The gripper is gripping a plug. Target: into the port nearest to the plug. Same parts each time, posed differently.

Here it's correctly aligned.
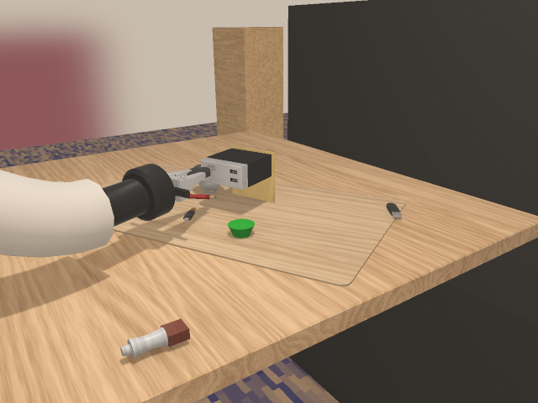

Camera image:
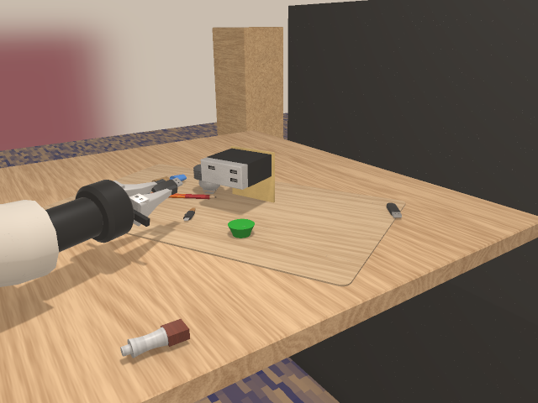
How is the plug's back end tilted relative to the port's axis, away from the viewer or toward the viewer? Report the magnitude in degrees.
0°

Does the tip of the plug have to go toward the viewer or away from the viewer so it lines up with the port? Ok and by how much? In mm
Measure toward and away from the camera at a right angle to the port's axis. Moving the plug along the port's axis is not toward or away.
0 mm

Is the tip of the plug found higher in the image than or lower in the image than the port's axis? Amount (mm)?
lower, 2 mm
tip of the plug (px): (179, 181)

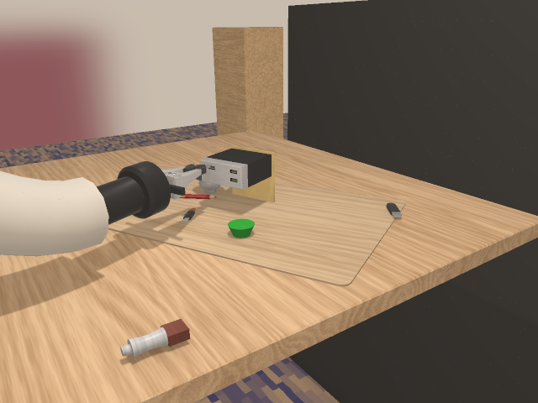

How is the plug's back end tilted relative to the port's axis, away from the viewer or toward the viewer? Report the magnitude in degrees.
toward, 2°

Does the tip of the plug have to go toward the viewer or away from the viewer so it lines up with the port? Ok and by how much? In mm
toward, 4 mm

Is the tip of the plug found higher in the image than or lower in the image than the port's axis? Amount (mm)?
higher, 4 mm
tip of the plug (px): (207, 166)

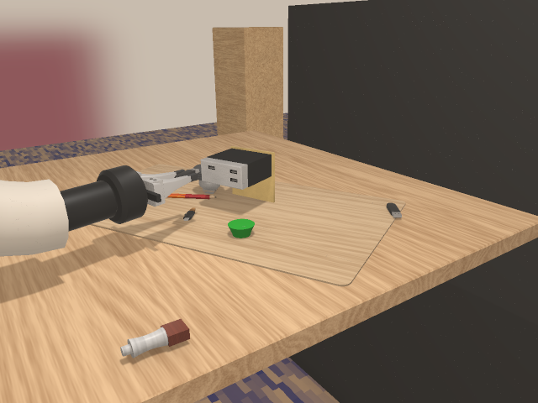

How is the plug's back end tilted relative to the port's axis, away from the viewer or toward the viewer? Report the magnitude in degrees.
toward, 10°

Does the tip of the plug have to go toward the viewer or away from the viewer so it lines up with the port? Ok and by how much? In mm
toward, 2 mm

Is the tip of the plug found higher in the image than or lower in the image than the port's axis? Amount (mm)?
higher, 5 mm
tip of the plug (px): (195, 170)
